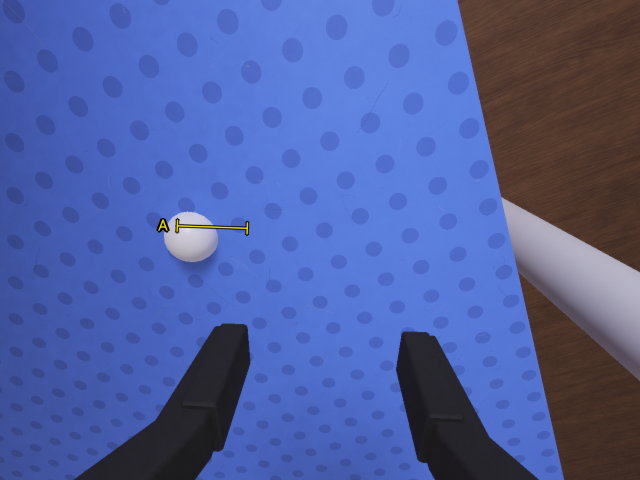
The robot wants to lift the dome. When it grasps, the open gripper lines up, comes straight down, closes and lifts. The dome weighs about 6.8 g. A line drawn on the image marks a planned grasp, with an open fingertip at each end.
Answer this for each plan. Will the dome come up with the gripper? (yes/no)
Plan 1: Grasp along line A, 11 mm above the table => no
